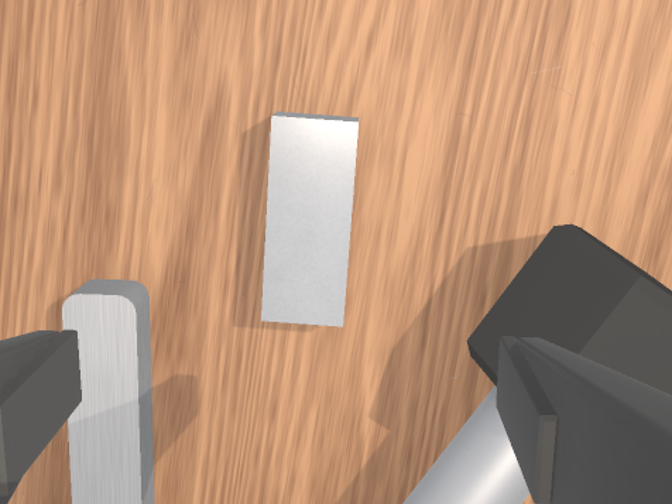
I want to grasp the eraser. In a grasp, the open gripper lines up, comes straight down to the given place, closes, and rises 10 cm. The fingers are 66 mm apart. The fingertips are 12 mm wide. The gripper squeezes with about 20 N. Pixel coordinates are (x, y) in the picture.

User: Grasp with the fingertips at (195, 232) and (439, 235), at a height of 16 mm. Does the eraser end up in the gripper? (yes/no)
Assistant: no
